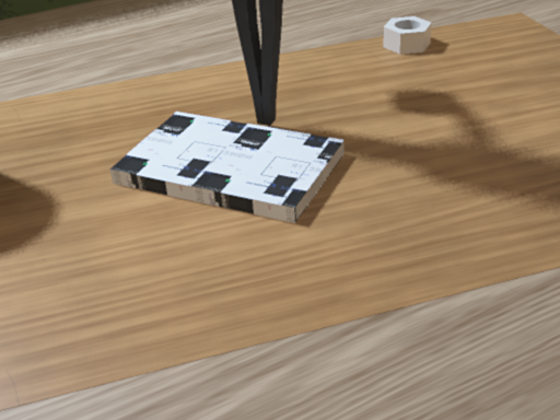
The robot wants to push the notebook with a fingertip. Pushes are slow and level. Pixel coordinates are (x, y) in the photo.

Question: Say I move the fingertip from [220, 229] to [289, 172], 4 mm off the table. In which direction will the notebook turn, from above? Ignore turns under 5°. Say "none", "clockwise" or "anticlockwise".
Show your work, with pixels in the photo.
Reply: In the photo, it goes mostly right.
The center of mass is at [229, 161].
The push's line passes below the center of mass.
Pushing right, below the center of mass, turns it counterclockwise.
Answer: anticlockwise
